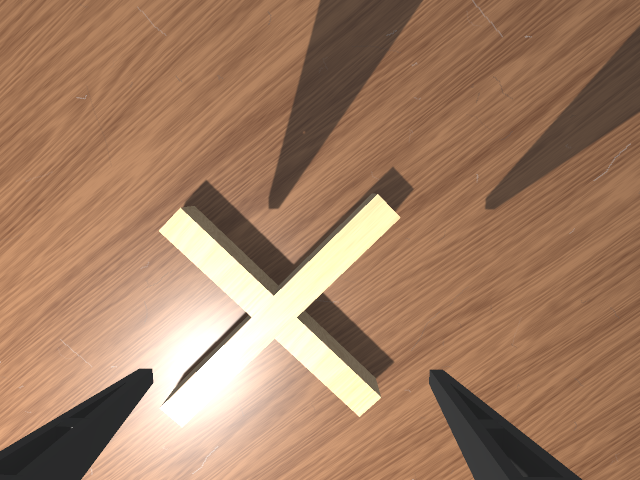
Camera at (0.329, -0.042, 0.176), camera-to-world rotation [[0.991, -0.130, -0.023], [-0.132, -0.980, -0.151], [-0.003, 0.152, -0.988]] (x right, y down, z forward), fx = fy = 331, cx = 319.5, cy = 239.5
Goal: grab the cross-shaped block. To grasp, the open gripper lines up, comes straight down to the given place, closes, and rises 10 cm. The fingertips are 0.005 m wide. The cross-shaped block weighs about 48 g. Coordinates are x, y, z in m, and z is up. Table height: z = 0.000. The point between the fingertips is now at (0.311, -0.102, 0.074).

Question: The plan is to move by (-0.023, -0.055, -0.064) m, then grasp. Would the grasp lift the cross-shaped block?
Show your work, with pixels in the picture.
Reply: Open fingertips: (191, 407) and (359, 407)
Their height above the table: 0.010 m
Way in: a finger hits the cross-shaped block at (360, 415).
Answer: No.
